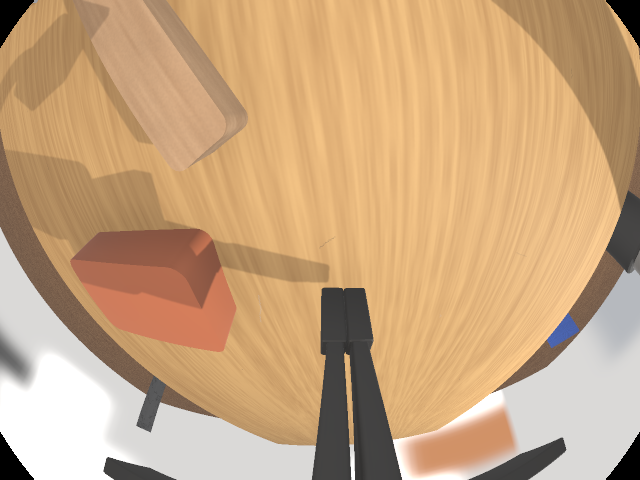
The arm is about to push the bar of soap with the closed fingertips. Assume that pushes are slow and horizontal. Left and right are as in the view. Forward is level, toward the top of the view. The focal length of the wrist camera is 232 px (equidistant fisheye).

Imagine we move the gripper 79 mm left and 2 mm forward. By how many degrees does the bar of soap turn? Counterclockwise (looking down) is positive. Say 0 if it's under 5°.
0

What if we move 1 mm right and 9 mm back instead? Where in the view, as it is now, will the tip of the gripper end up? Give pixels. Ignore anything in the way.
[342, 309]

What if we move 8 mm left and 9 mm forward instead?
[324, 280]

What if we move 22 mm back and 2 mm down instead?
[339, 323]

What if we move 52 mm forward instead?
[352, 173]
